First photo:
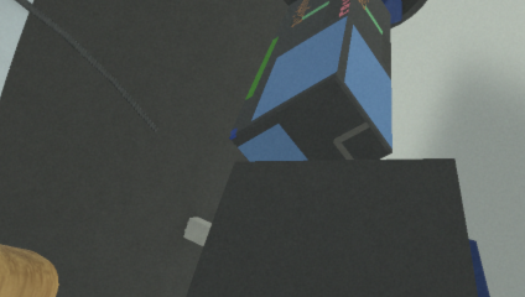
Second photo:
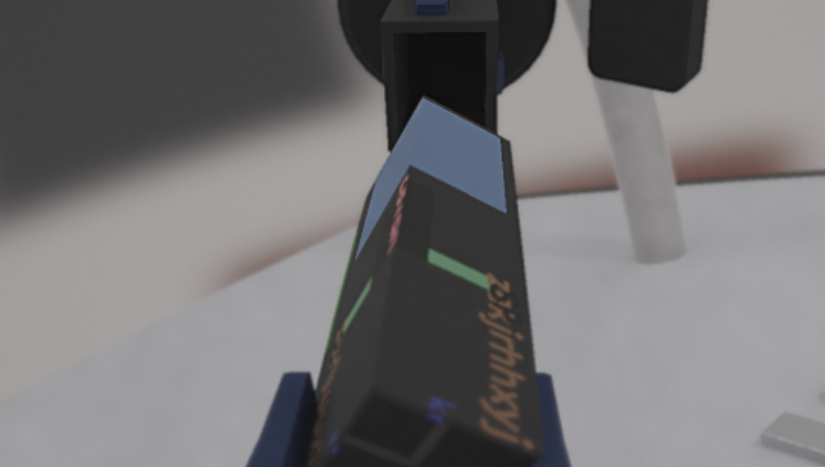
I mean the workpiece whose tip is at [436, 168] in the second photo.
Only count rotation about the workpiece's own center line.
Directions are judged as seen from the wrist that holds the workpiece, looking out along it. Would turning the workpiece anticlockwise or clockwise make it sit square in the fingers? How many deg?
30° anticlockwise
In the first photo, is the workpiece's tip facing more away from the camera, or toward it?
toward
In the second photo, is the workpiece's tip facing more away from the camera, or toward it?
away
